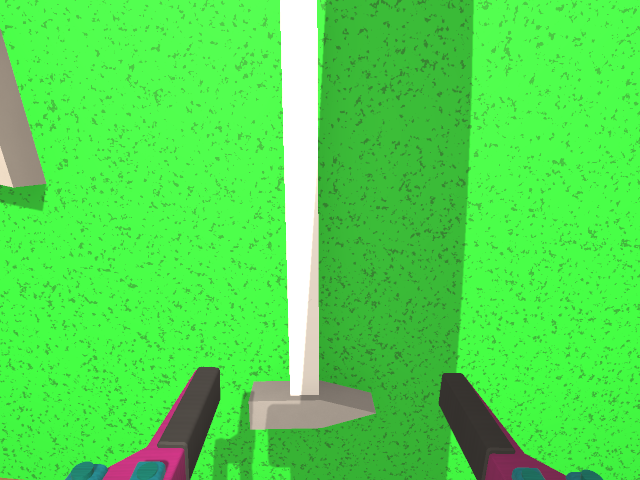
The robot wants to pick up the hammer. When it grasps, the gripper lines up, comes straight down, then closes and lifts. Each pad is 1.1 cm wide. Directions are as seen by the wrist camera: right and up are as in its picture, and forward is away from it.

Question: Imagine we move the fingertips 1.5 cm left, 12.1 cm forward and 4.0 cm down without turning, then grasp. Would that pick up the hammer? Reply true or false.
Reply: true

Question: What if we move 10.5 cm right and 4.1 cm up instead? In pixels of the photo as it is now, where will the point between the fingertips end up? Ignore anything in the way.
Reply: [617, 276]

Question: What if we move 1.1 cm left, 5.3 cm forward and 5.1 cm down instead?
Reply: [306, 443]

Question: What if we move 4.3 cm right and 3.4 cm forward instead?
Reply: [422, 356]

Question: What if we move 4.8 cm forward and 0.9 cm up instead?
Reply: [328, 329]
